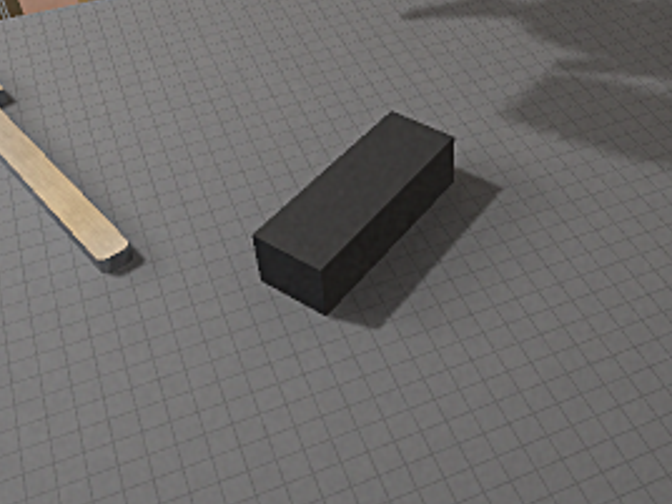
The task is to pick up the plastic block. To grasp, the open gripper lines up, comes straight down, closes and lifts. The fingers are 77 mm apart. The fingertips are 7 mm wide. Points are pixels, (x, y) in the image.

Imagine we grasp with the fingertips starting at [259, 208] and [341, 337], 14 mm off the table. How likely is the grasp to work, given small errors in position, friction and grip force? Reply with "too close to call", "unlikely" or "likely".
too close to call
